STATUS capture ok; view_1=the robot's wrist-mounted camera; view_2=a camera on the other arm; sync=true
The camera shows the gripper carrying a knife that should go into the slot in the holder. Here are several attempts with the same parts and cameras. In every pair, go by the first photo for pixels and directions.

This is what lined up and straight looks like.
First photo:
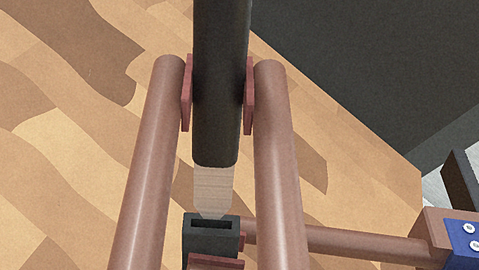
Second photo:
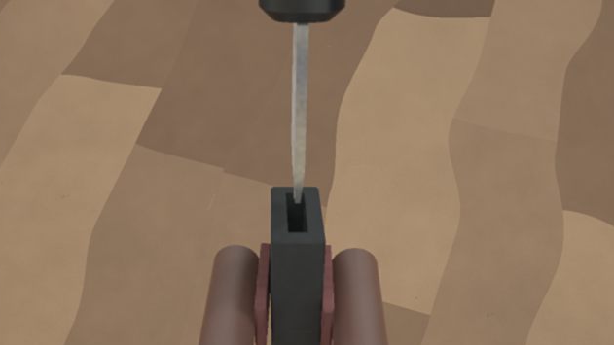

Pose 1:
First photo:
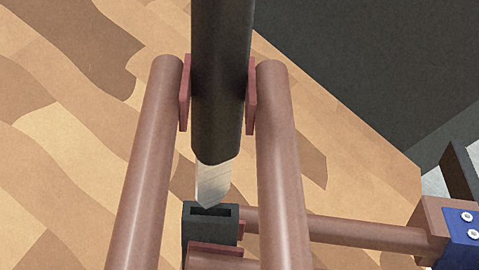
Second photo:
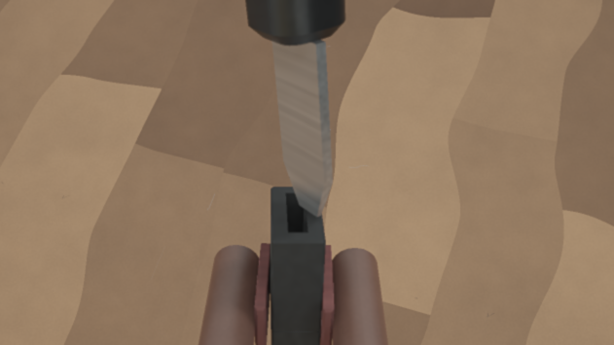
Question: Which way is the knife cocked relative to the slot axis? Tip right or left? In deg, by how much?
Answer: 0 degrees
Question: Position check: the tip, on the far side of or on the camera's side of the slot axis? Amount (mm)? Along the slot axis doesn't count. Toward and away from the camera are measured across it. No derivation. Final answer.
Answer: 2.5 mm to the far side
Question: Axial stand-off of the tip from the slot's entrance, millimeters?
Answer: 0.5 mm

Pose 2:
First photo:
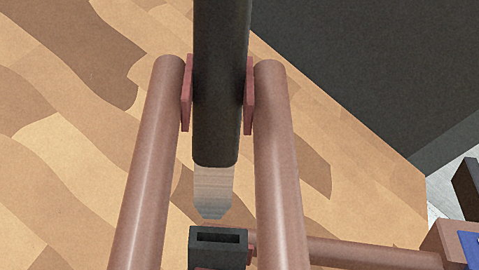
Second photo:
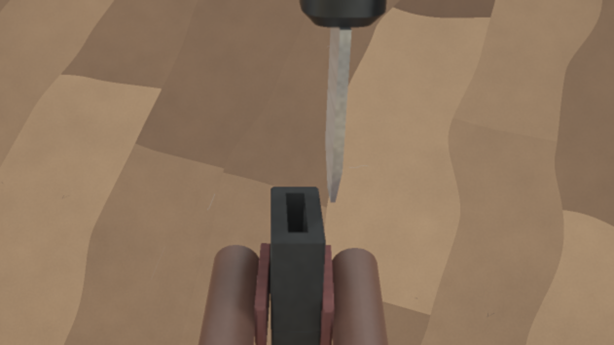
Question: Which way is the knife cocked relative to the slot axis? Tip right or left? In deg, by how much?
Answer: 0 degrees
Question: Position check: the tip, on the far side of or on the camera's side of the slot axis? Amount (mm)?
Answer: 6.6 mm to the far side
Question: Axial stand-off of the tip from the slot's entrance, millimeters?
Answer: 2.0 mm

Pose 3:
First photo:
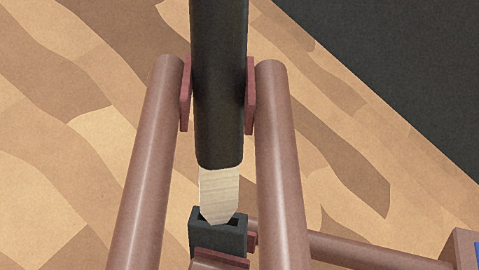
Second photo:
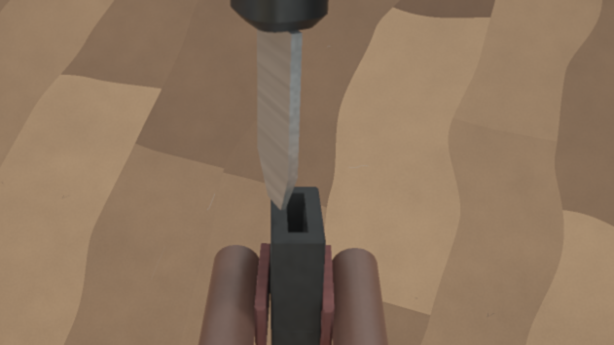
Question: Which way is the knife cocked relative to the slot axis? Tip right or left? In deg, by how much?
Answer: 1 degree left
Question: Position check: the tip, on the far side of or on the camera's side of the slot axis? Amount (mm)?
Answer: 4.0 mm to the camera's side
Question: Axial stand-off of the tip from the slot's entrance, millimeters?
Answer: 2.7 mm

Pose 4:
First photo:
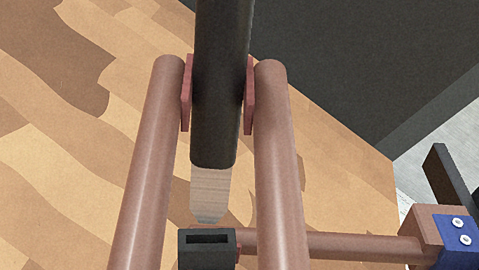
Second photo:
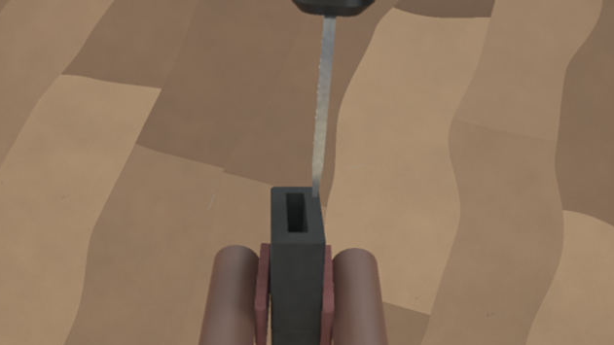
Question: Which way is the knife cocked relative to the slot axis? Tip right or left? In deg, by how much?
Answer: 1 degree left
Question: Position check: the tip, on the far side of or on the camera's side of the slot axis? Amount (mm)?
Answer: 3.4 mm to the far side
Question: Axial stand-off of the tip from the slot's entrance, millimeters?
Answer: 4.8 mm
